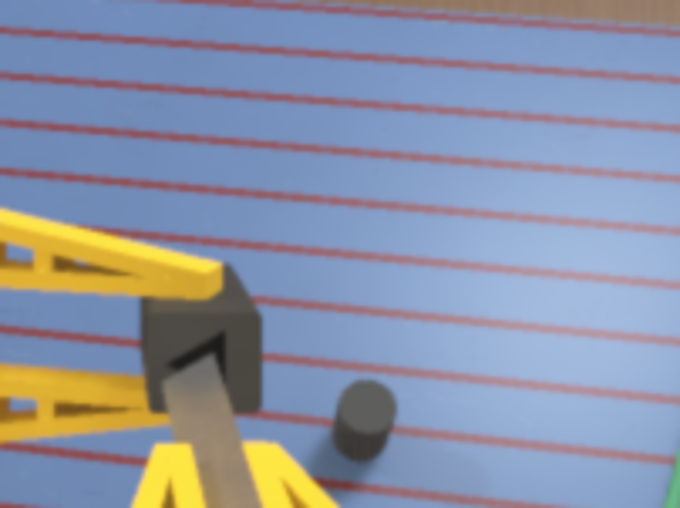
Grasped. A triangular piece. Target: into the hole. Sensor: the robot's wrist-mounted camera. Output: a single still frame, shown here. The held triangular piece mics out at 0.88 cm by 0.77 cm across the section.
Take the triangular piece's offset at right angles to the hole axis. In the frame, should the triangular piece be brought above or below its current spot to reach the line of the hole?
Above
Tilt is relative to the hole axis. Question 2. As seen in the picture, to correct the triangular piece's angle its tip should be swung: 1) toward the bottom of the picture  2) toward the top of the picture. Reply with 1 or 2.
1
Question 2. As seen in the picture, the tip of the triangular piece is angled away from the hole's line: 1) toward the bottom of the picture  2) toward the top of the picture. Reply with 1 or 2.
2
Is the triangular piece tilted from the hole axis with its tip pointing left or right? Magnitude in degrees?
left, 1°
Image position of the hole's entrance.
(205, 364)
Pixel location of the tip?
(195, 380)
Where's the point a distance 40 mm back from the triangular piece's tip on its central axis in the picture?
(223, 483)
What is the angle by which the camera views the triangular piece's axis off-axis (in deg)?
19°
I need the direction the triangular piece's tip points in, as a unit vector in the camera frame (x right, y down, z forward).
[-0.01, -0.27, 0.96]
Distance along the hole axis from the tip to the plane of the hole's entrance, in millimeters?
Can't tell exactly from nearly end-on: probably 0 to 20 mm. A look from the side would help.
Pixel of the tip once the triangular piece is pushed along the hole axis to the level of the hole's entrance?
(194, 377)
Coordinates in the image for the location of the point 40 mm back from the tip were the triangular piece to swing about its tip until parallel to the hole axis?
(217, 459)
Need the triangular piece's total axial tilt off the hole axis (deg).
5°
